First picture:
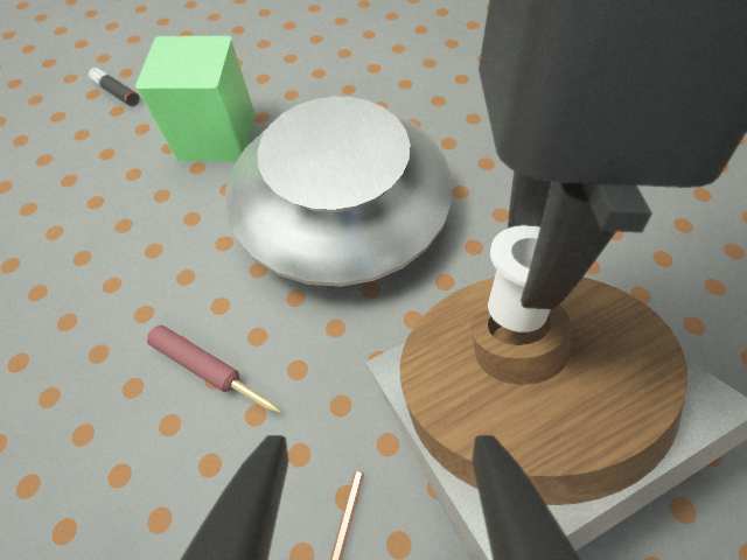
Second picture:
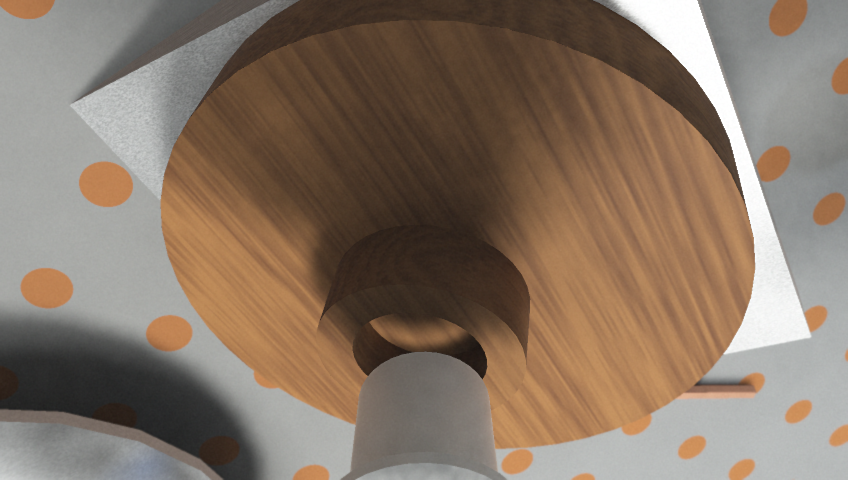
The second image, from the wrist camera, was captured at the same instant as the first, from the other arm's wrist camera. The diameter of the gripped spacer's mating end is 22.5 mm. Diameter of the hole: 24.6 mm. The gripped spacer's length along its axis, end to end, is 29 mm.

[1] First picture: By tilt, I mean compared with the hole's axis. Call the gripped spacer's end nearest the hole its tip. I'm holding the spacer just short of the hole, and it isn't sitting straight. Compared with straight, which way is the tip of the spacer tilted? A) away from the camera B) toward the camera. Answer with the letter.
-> A
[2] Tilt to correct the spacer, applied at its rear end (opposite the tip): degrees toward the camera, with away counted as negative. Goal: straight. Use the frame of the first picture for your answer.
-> -8°
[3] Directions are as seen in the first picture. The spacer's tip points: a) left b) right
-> a
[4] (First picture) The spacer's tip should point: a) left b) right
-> b
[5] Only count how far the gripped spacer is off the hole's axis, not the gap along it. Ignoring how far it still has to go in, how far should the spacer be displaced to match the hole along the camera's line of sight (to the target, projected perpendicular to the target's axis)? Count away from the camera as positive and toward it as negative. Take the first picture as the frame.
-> +2.3 mm
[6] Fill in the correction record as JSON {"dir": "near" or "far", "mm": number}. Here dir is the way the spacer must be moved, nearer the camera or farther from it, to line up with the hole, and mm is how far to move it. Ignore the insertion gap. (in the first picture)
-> {"dir": "far", "mm": 2.3}
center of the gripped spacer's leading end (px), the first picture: (517, 309)
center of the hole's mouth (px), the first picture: (518, 323)
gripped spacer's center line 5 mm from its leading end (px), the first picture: (520, 300)
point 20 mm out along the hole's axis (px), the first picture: (515, 284)
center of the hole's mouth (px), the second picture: (419, 358)
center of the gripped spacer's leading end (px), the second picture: (423, 405)
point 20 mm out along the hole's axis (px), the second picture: (399, 456)
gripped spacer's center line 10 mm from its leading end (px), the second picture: (423, 446)
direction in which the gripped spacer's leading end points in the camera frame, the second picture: [0.00, -0.47, 0.88]
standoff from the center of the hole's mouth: 9.5 mm
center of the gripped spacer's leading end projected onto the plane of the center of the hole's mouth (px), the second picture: (431, 360)
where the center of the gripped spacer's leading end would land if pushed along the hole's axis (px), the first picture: (519, 327)
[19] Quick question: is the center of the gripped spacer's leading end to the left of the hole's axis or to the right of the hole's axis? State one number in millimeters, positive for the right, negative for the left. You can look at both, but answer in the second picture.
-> 2.3
